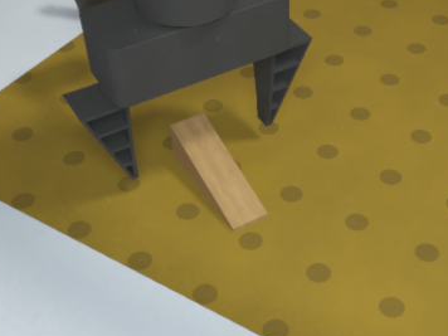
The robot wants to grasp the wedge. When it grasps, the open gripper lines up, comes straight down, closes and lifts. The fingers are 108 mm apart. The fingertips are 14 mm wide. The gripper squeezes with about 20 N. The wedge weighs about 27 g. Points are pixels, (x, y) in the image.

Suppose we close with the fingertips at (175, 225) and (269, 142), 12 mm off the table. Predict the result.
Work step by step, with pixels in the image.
Way in: clear.
The fingers overlap it by 5 mm from their tips.
They meet a corner or a slope.
That's too steep for friction to hold.
Answer: It slips out of the fingers as they lift.
